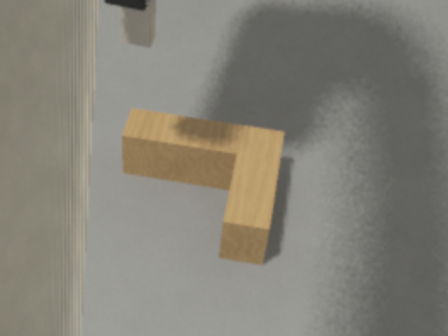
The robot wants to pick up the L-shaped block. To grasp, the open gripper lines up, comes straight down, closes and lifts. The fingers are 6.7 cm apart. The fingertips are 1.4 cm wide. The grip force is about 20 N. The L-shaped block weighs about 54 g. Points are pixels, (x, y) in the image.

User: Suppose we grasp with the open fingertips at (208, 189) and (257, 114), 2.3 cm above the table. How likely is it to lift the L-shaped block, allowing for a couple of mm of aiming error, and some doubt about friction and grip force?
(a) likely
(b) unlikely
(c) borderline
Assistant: a
